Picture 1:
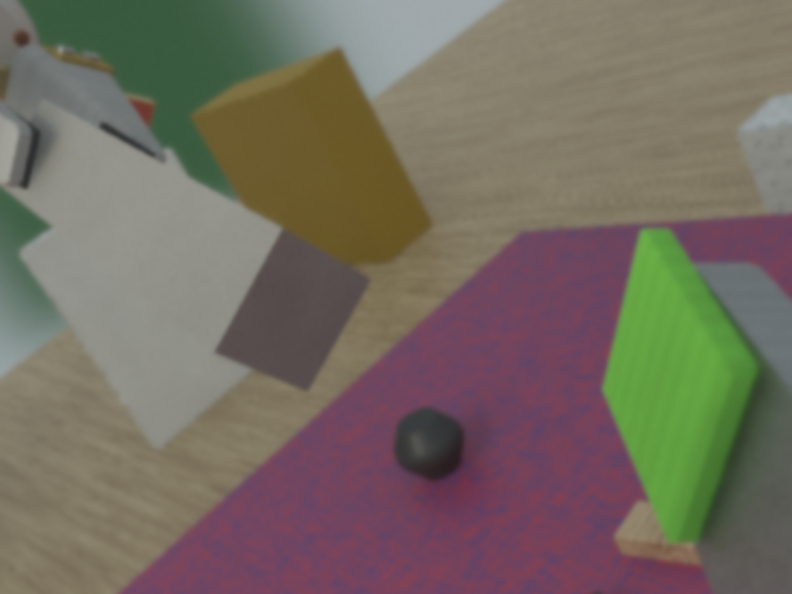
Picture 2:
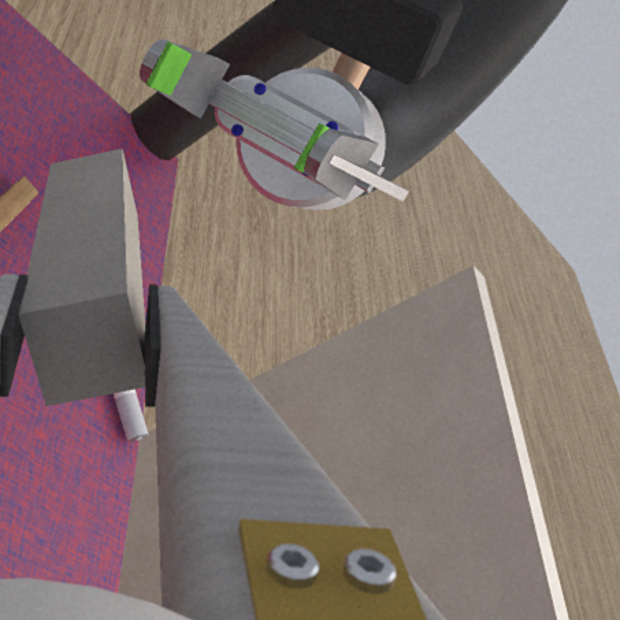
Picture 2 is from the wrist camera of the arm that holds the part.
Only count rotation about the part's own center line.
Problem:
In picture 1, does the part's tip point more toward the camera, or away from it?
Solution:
toward
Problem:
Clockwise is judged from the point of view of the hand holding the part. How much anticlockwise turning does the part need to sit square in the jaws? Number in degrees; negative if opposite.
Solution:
-16
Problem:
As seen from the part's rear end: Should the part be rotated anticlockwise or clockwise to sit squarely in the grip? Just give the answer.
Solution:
clockwise
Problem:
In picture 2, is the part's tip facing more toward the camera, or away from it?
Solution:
away
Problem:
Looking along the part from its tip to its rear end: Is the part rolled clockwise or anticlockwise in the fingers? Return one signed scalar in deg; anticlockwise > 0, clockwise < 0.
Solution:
-16
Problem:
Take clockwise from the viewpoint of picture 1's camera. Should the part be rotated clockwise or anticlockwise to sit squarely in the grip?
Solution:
anticlockwise
